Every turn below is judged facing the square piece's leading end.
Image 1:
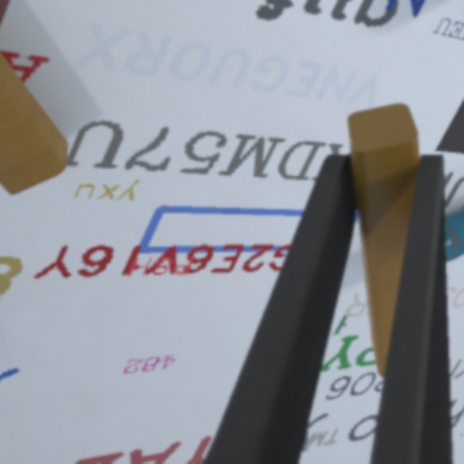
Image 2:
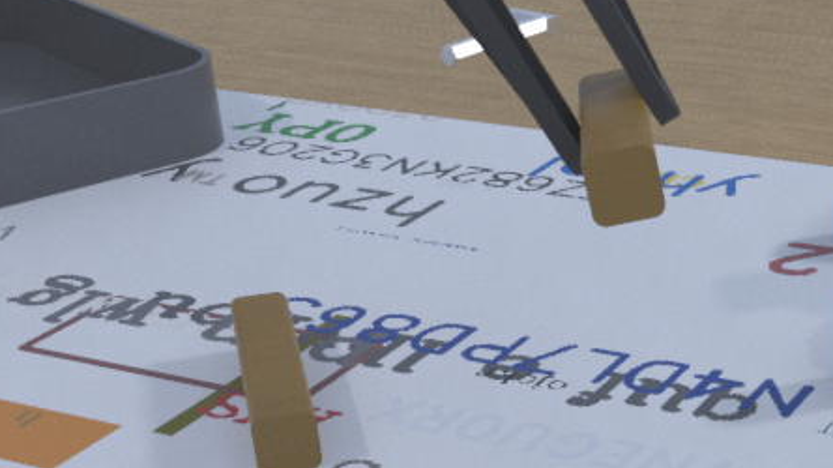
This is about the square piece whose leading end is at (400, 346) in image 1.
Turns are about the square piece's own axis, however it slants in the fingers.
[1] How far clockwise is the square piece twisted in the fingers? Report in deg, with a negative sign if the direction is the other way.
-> 20
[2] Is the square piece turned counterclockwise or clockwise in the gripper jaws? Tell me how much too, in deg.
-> Clockwise, 20 degrees
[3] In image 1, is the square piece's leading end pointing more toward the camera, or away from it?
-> Away
